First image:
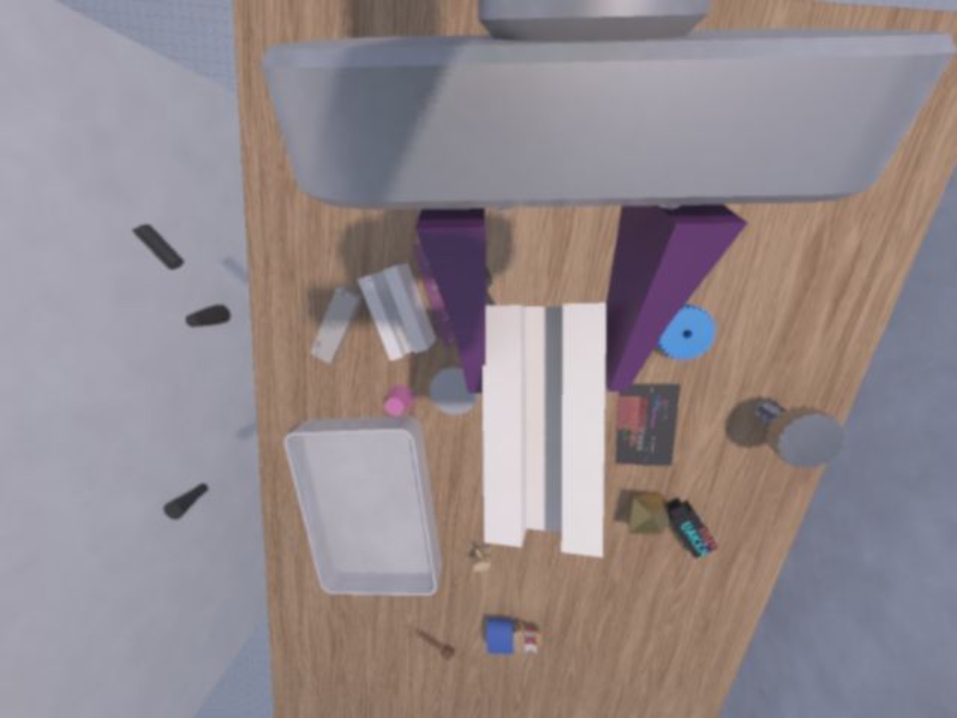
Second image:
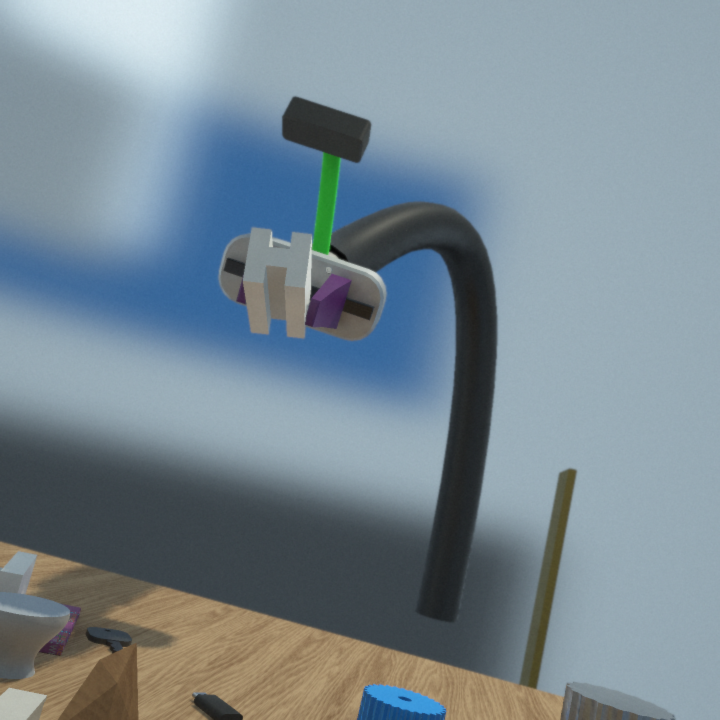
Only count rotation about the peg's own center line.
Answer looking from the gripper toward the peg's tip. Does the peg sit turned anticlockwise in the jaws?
No
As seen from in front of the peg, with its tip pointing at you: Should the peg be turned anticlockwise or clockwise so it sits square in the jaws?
Clockwise
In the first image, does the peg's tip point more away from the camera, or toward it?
Away
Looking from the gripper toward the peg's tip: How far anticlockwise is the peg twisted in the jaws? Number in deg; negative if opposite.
-13
